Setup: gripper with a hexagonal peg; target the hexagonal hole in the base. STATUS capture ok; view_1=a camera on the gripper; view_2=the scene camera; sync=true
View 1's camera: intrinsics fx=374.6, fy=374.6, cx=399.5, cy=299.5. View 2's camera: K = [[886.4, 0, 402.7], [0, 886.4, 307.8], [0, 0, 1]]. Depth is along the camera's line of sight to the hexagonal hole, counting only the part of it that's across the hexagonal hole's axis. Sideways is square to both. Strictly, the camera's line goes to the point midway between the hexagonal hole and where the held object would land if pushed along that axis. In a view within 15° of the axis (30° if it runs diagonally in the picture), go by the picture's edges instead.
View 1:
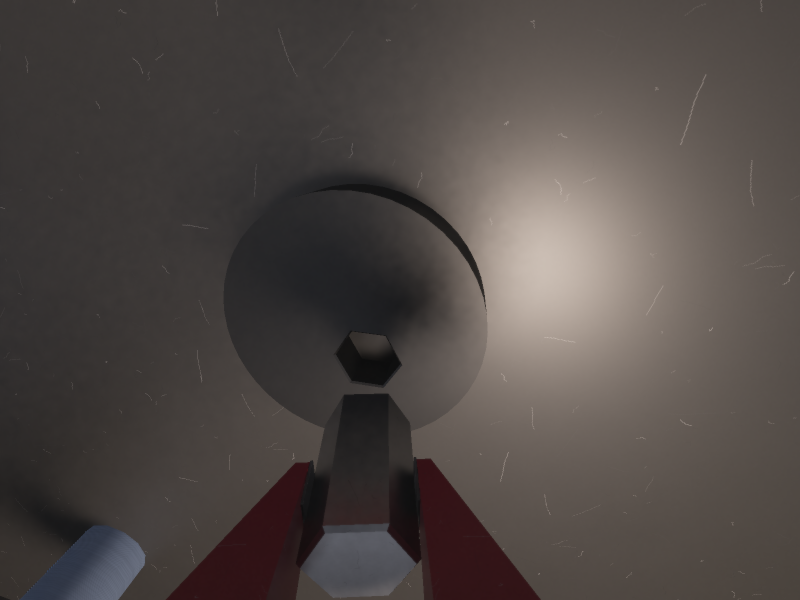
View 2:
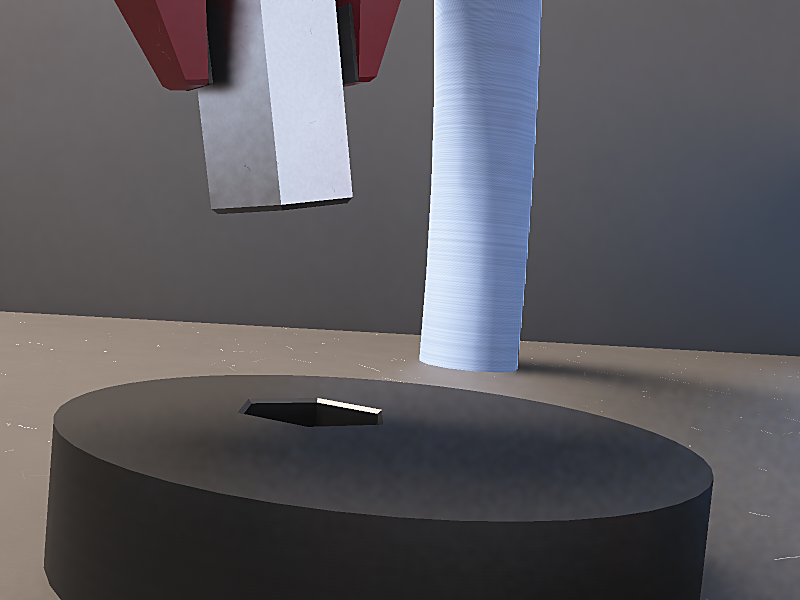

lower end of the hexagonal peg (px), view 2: (284, 207)

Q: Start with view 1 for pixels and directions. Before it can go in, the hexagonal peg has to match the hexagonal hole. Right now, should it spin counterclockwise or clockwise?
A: clockwise

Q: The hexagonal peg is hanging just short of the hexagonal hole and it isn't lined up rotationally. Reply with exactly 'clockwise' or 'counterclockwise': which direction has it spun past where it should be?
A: counterclockwise
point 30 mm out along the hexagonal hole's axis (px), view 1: (350, 395)
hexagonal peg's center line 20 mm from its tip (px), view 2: (274, 113)
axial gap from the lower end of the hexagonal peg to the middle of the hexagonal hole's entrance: 45 mm
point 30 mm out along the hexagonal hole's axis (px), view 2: (324, 280)
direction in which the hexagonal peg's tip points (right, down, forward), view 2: [0.08, 0.98, 0.16]
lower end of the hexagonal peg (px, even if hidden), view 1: (367, 421)
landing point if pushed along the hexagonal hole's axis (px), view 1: (389, 362)
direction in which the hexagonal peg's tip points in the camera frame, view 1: [-0.03, -0.40, 0.92]
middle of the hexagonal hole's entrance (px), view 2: (313, 411)

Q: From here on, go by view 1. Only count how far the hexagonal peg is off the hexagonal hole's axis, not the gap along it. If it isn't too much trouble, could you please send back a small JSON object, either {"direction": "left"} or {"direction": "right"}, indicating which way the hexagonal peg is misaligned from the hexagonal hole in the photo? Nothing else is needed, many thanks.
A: {"direction": "right"}

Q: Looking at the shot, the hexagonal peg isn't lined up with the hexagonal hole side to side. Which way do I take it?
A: Left

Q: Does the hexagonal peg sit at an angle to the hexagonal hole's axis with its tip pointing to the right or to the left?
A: left
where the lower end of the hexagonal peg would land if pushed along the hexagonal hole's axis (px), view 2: (267, 412)
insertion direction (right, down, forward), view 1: [0.17, -0.38, 0.91]
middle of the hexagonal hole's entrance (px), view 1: (367, 360)

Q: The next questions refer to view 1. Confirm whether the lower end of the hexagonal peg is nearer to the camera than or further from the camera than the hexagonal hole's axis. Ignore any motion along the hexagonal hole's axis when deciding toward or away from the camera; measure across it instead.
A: nearer
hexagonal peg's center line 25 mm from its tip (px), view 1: (364, 472)

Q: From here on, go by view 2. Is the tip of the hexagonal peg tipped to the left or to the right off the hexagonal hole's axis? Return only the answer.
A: right

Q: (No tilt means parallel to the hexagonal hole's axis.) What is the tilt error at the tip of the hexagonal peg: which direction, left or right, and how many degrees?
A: Right, 10°
